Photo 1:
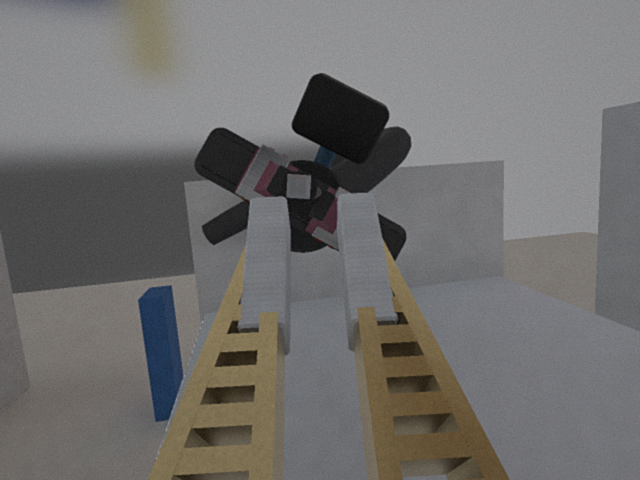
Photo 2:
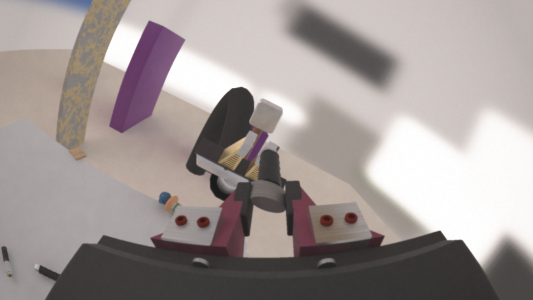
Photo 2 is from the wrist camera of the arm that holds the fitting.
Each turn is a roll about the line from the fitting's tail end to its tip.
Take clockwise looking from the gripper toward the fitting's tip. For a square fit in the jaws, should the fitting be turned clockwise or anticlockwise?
anticlockwise

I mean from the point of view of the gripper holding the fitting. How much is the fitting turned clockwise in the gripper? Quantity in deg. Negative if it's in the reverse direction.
+25

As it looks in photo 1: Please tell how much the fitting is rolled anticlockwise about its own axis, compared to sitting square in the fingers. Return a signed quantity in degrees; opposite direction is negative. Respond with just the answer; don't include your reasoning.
+25
